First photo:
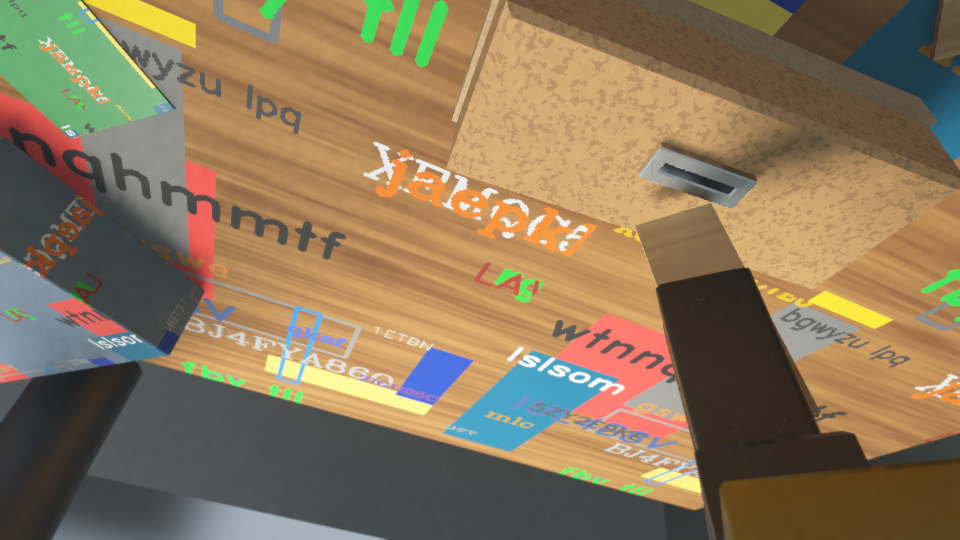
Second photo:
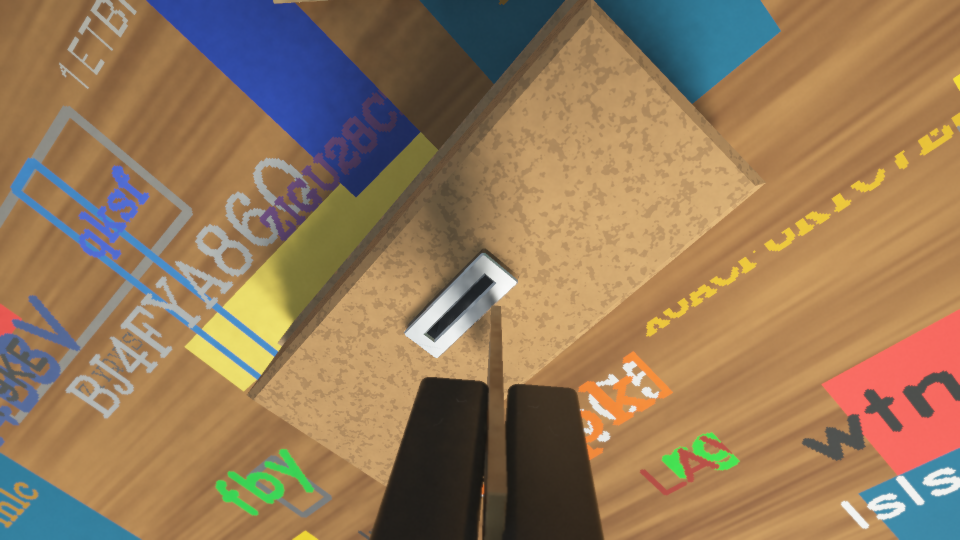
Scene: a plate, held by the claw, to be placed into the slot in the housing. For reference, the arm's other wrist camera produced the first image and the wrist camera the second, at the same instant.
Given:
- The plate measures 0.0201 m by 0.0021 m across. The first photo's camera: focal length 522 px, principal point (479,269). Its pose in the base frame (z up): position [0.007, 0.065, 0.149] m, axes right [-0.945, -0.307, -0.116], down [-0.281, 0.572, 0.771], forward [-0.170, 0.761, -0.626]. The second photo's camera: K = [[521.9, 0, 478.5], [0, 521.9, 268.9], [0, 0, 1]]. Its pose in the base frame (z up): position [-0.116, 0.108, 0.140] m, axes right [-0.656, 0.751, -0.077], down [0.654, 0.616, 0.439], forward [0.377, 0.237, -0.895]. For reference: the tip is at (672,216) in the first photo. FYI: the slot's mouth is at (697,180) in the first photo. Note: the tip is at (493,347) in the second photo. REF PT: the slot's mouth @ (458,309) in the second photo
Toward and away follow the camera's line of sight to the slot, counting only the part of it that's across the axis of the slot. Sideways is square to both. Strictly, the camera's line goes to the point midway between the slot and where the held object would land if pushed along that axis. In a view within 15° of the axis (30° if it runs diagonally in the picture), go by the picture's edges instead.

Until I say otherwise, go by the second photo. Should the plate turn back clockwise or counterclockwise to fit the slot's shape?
clockwise
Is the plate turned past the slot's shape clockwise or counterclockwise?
counterclockwise
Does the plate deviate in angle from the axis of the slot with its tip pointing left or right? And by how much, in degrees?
1° left
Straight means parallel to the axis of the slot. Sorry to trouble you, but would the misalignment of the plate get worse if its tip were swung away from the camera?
Yes
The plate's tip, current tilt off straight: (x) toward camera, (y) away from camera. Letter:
y
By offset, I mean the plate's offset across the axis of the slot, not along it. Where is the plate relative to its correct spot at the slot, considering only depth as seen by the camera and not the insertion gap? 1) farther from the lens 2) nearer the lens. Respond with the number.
1
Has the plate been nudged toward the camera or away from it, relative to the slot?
Away from it
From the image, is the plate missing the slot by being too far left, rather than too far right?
No
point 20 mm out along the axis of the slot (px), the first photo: (710,237)
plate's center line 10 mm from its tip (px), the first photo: (684,243)
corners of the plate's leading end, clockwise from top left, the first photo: (634,225), (710,202), (711,207), (635,230)
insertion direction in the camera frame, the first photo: [0.12, -0.77, 0.63]
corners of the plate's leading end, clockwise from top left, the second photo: (491,305), (500,305), (495,388), (486,387)
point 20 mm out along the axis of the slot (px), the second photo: (446,363)
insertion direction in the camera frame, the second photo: [0.08, -0.44, 0.90]
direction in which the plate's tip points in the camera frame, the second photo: [0.03, -0.28, 0.96]
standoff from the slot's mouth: 3 mm
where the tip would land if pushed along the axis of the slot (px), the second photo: (494,339)
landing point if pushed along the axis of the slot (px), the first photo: (671,208)
